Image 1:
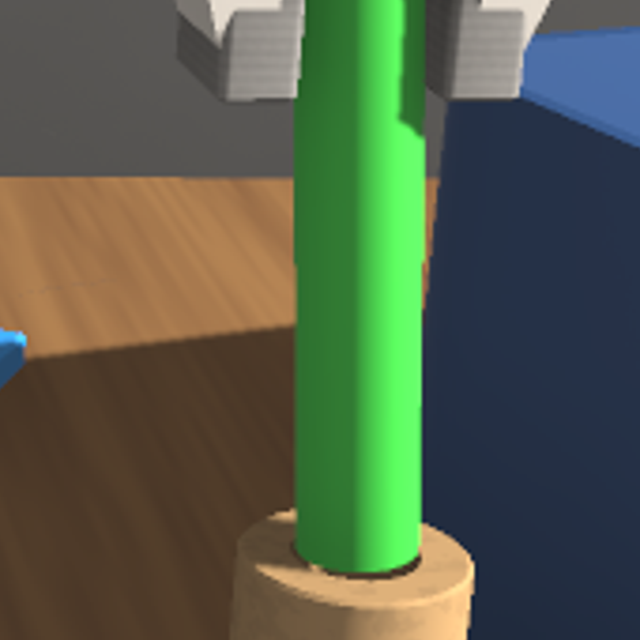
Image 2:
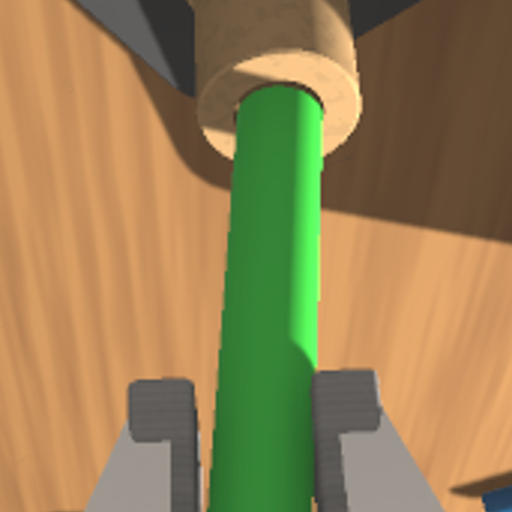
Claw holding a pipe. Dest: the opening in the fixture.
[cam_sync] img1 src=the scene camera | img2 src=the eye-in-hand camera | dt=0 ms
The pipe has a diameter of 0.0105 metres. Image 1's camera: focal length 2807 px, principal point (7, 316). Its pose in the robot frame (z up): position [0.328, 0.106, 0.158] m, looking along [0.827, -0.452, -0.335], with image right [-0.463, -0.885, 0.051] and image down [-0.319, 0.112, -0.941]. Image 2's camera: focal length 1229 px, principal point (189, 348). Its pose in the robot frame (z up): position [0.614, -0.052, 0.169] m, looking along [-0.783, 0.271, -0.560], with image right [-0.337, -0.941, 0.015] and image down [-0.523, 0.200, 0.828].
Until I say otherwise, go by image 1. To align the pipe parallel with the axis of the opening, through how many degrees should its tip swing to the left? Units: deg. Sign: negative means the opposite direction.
5
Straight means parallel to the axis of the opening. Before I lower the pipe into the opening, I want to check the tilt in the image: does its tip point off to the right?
Yes
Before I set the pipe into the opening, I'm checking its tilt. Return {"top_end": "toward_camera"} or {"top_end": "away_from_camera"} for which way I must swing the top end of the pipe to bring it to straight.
{"top_end": "away_from_camera"}
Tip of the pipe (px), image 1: (356, 546)
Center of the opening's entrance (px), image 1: (355, 552)
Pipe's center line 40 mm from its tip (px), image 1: (359, 96)
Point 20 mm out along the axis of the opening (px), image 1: (377, 333)
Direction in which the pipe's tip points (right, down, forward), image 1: [0.04, 0.94, 0.35]
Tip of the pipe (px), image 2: (279, 117)
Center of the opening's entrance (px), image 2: (278, 114)
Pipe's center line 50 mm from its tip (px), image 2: (261, 479)
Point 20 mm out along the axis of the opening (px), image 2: (288, 241)
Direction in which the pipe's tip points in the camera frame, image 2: [0.08, -0.83, 0.56]
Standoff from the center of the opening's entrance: 1 mm
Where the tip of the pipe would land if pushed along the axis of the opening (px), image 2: (279, 114)
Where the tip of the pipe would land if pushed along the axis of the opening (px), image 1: (356, 552)
